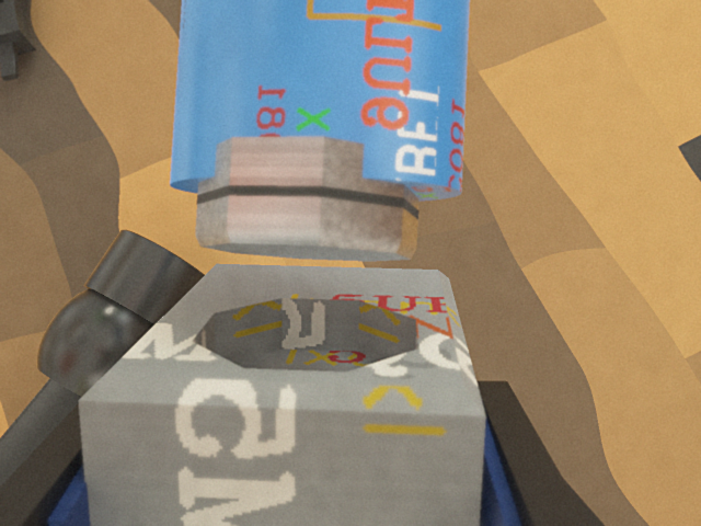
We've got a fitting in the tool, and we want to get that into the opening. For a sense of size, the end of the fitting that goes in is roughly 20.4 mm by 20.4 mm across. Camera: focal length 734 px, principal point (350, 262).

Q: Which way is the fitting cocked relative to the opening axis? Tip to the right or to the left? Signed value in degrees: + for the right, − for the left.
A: -3.2

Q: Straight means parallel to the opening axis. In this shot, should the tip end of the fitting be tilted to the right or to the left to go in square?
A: It should be tilted to the right.

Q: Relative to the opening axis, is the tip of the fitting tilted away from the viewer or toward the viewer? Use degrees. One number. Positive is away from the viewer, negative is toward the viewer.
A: -16.9

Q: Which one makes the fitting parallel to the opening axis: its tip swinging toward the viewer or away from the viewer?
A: away

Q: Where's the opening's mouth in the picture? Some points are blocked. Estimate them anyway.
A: (309, 329)

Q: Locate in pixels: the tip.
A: (307, 253)

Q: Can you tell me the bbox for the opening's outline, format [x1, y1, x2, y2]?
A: [195, 298, 417, 371]

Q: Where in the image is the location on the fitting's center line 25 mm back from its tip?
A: (321, 6)

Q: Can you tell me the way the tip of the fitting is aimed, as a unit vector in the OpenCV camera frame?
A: [-0.05, 1.00, -0.06]

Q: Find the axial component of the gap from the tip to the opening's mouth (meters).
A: 0.0080 m

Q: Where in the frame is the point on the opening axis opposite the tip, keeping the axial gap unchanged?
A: (309, 253)

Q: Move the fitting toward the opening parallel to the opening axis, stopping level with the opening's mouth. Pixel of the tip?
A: (307, 329)
